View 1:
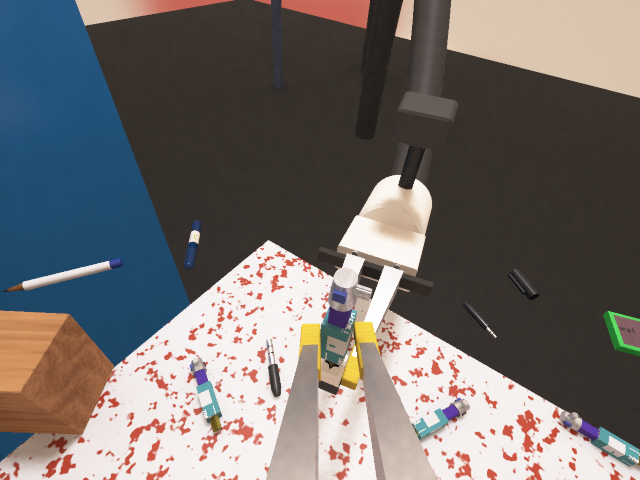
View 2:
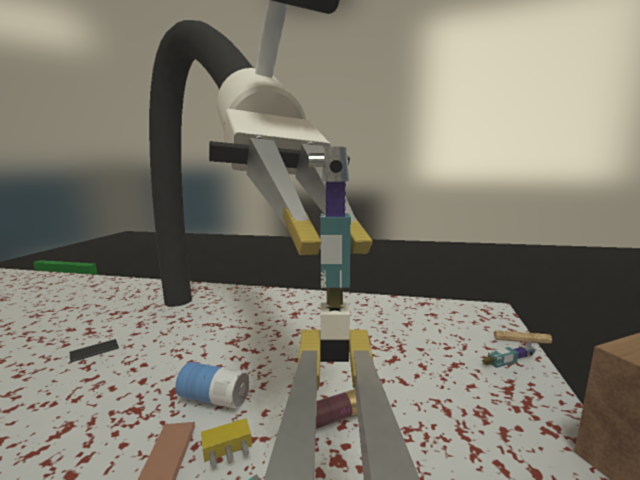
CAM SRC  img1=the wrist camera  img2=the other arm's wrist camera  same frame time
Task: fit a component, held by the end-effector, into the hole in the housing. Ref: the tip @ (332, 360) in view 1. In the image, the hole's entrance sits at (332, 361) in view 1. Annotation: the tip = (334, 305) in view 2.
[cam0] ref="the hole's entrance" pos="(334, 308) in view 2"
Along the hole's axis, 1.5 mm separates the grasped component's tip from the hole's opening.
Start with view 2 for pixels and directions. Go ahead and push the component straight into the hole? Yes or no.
Yes. It's lined up and straight, so push it straight in.

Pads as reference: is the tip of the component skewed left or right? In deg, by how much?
5° right
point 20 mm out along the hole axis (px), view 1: (335, 343)
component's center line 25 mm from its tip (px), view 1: (336, 336)
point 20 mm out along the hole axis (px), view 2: (335, 267)
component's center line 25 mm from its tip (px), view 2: (335, 253)
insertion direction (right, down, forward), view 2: [0.00, 0.97, 0.24]
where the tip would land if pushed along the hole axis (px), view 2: (334, 308)
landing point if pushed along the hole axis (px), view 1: (332, 361)
